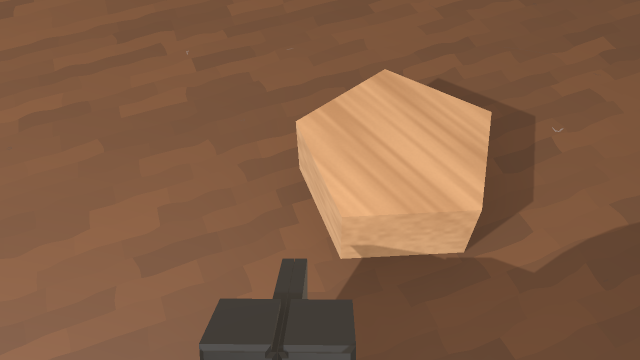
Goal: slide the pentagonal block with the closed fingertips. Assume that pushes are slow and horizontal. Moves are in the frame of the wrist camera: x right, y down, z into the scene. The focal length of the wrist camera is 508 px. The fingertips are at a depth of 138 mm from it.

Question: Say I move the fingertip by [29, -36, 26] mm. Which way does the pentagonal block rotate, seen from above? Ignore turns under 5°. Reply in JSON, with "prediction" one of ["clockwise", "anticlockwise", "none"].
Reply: {"prediction": "none"}

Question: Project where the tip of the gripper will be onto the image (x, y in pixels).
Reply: [388, 164]

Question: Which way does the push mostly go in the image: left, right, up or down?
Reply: up

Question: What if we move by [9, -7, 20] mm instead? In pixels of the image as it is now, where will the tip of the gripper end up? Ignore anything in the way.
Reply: [328, 258]

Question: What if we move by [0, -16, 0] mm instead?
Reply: [295, 234]

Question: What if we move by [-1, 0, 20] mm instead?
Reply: [295, 279]
